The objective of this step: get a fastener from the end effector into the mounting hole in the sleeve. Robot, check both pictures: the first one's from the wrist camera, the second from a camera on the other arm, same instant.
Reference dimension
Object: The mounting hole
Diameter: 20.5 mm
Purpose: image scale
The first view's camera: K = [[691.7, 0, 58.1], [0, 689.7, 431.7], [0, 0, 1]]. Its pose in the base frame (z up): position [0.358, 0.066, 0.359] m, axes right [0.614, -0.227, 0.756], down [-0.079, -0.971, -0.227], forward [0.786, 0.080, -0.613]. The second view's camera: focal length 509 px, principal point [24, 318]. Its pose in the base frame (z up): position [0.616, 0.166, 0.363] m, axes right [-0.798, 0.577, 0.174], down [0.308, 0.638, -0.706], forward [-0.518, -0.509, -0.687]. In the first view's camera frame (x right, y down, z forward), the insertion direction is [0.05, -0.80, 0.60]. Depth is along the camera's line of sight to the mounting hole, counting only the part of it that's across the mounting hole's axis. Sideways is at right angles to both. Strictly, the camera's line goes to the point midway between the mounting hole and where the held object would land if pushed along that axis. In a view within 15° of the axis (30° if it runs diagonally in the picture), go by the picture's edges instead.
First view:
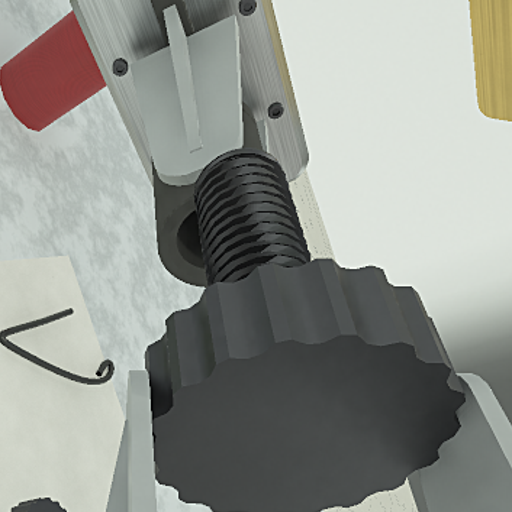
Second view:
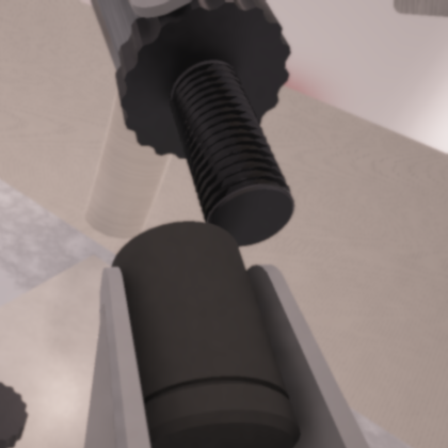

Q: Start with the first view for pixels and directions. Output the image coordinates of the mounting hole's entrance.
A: [218, 241]
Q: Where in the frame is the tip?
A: [238, 187]
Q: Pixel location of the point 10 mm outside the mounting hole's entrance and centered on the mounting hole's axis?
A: [222, 268]
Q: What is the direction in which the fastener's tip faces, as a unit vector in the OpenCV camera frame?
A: [0.02, -0.80, 0.61]
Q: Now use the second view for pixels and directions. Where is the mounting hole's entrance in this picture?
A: [173, 266]
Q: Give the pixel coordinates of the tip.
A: [250, 219]
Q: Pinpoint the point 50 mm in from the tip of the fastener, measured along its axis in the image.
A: [206, 99]
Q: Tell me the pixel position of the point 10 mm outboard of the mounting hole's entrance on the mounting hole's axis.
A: [166, 237]
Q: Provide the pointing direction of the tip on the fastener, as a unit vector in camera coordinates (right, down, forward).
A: [0.00, 0.81, -0.58]
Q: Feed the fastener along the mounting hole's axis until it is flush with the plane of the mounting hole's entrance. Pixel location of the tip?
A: [257, 237]
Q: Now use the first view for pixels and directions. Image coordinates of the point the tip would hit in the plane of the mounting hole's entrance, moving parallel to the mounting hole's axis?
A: [235, 171]
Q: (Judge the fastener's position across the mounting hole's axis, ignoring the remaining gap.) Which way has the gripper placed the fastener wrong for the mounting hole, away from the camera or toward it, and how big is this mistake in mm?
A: Toward the camera, 18.2 mm.
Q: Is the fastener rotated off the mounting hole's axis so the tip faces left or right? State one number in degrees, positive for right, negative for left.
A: -1.2
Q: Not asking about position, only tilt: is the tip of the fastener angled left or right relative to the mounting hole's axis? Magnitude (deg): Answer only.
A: Left, 1.2 deg
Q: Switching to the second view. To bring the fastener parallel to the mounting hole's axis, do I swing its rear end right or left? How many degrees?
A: 0.0 deg
